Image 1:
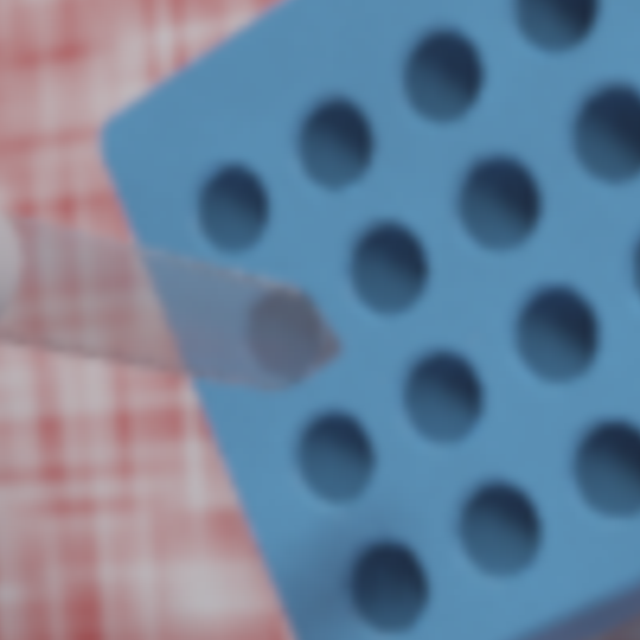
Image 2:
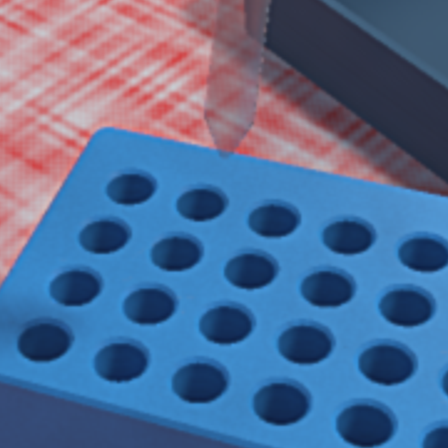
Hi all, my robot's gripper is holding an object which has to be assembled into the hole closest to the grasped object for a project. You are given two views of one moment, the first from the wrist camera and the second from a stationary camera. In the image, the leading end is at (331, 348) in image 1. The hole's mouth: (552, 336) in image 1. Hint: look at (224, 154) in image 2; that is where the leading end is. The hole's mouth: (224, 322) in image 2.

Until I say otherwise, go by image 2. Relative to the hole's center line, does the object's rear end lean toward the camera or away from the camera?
away

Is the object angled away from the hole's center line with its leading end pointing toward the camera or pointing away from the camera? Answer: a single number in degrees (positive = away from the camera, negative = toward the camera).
-6.2

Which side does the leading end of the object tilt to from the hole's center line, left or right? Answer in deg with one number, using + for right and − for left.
-6.3

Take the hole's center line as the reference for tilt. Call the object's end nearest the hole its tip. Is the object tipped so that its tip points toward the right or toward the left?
Its tip points toward the left.

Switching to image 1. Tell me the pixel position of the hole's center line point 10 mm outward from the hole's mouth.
(500, 339)

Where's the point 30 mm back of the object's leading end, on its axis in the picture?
(75, 293)

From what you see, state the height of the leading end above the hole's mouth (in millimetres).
37.6 mm

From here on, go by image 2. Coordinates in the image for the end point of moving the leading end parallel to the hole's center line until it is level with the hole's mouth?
(227, 323)

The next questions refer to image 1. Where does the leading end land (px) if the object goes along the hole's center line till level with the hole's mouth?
(557, 335)

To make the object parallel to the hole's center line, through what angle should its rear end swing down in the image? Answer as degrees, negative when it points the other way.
8.8

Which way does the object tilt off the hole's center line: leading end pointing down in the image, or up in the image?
down
